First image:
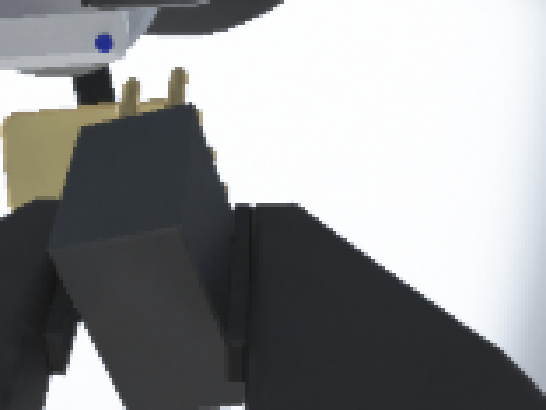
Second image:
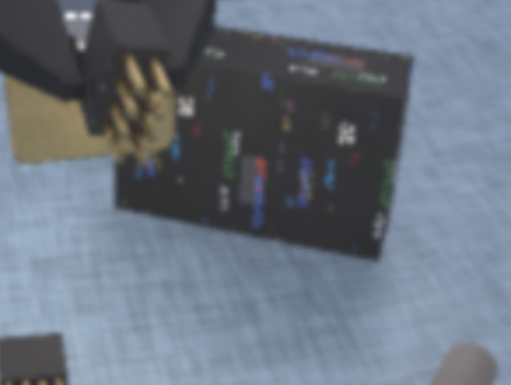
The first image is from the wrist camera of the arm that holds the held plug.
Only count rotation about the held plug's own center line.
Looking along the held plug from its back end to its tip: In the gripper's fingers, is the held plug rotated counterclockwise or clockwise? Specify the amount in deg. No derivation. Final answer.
counterclockwise, 15°
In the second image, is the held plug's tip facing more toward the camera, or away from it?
toward
